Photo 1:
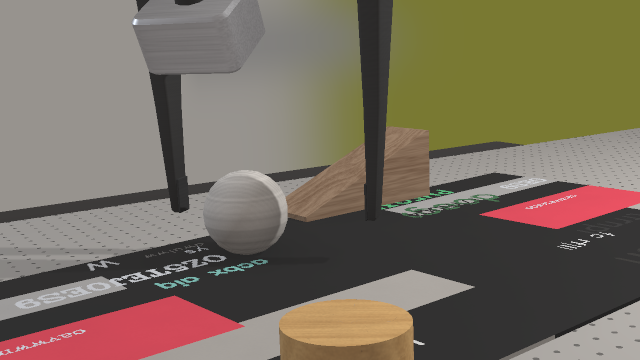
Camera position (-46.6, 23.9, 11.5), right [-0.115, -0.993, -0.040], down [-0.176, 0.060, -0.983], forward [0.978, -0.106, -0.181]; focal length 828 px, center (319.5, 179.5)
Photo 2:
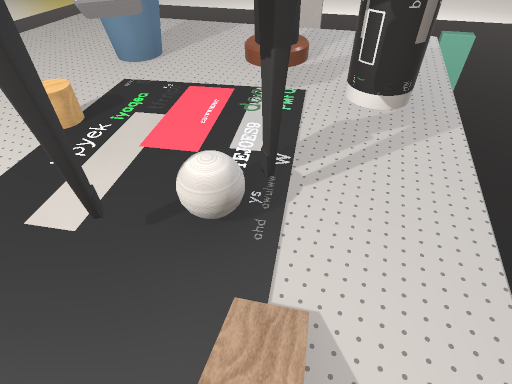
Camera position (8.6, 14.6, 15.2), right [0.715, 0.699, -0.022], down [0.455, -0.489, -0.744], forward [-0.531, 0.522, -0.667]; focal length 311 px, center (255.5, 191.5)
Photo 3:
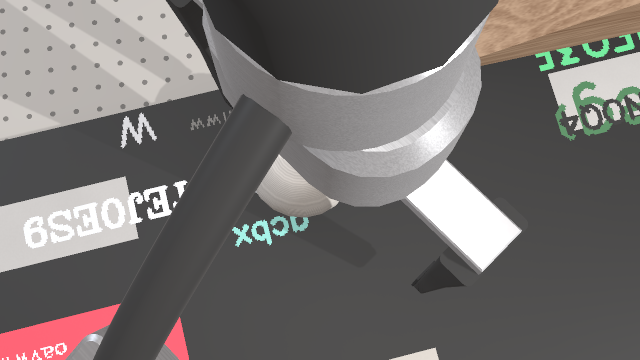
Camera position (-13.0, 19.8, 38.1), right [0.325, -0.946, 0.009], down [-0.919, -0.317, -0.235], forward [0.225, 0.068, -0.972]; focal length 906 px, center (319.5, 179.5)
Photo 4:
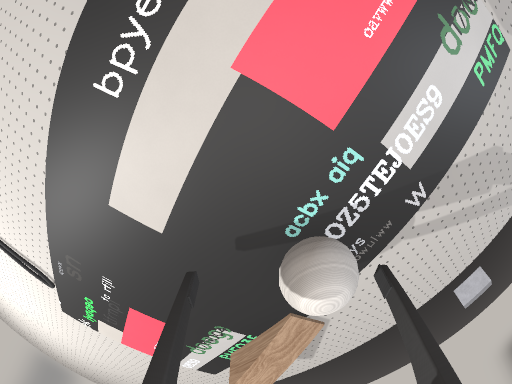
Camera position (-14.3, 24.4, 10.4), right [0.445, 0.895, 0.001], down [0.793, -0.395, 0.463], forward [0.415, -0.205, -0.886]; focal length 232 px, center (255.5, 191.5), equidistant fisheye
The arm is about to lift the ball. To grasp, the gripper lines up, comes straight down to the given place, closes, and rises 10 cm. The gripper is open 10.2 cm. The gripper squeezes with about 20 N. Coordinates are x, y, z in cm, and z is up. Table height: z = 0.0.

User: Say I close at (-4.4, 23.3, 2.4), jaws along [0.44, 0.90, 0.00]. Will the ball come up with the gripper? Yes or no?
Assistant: Yes
